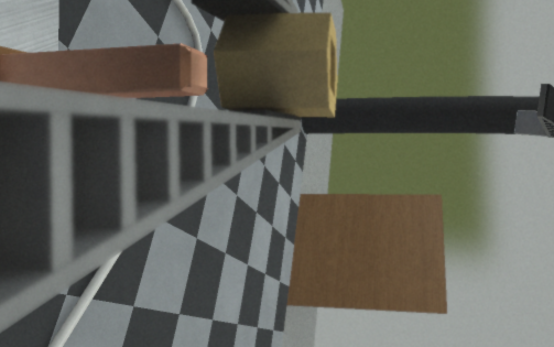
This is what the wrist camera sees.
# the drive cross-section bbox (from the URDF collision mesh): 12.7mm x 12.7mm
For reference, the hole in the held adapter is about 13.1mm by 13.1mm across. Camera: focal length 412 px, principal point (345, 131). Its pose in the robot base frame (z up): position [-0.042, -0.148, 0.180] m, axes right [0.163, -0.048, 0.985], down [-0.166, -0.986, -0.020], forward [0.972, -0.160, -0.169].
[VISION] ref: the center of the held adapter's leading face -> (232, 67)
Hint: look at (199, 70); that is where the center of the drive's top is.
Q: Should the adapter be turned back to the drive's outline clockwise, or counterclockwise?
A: counterclockwise
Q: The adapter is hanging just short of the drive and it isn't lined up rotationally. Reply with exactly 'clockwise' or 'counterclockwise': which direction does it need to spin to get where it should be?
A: counterclockwise
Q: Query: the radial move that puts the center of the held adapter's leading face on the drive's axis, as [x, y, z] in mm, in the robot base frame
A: [5.0, -0.2, 0.0]
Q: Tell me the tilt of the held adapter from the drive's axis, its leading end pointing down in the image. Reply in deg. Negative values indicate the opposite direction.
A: -2
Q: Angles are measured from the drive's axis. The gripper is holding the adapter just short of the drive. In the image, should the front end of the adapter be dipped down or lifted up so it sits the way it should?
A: down
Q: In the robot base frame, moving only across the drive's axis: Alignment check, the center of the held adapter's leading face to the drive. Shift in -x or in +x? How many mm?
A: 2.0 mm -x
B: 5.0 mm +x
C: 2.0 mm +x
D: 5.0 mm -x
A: B
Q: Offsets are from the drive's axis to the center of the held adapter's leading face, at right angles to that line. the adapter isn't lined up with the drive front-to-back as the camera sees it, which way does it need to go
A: back, away from the camera
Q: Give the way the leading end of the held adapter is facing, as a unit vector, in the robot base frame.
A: [-0.10, 0.04, -0.99]
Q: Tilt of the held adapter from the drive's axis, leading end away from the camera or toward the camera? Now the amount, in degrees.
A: 6° toward
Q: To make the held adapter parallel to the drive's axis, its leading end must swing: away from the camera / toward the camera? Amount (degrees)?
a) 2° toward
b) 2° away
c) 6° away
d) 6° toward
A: c
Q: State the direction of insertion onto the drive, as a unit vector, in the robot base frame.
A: [0.00, 0.00, -1.00]
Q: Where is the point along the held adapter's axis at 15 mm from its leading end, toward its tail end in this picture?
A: (289, 67)
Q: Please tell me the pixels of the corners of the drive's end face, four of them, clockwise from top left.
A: (189, 47), (208, 55), (208, 91), (189, 86)
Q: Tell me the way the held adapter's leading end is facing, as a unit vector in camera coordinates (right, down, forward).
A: [-1.00, -0.01, 0.07]
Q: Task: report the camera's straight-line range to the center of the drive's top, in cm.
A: 12.3 cm
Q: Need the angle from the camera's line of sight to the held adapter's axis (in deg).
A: 71
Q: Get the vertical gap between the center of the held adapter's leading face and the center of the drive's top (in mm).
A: 12.3
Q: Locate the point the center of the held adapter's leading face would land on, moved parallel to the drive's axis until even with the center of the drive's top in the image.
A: (189, 69)
